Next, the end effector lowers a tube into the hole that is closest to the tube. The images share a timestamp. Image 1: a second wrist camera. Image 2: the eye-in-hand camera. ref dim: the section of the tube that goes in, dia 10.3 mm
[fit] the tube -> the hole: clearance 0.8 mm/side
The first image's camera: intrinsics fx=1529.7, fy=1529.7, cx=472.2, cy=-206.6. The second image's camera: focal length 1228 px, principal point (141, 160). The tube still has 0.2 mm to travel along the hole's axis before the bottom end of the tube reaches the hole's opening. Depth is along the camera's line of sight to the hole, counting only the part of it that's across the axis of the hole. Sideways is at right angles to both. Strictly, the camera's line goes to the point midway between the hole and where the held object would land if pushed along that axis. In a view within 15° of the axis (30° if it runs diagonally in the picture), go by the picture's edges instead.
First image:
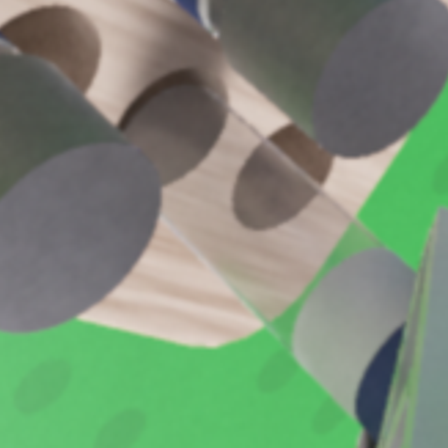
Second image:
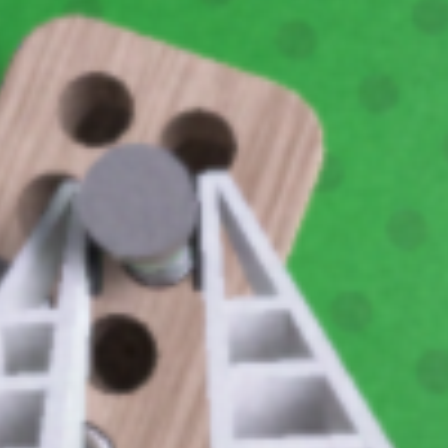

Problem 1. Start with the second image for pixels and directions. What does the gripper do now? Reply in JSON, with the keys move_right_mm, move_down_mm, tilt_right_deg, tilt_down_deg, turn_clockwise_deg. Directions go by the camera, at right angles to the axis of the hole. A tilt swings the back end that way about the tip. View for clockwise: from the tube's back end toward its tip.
{"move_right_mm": -0.3, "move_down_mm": -0.3, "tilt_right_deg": 0, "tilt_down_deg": 0, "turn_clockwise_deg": 0}
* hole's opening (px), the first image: (170, 129)
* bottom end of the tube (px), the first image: (167, 133)
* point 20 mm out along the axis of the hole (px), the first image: (311, 263)
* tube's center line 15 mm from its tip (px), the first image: (270, 232)
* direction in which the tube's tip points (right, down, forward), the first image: [-0.67, -0.37, 0.65]
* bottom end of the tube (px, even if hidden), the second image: (160, 251)
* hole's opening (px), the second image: (157, 249)
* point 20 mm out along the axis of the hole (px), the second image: (150, 232)
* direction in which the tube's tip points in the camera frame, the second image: [0.07, 0.18, 0.98]
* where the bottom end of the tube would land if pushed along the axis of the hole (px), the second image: (160, 251)
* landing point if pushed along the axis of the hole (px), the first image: (166, 133)
